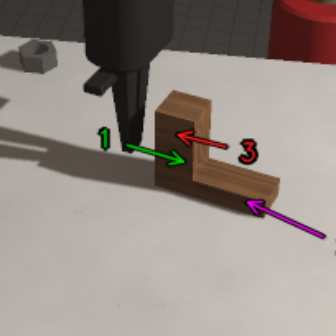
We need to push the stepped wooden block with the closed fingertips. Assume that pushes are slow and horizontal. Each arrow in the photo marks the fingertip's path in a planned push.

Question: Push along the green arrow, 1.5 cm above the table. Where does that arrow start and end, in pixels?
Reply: From (126, 144) to (183, 161)

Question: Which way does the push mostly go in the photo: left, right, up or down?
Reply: right

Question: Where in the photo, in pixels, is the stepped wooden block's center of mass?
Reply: (198, 157)

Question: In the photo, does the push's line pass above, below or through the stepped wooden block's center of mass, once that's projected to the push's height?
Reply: Through it

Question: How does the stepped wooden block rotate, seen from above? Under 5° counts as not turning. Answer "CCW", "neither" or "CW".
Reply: neither
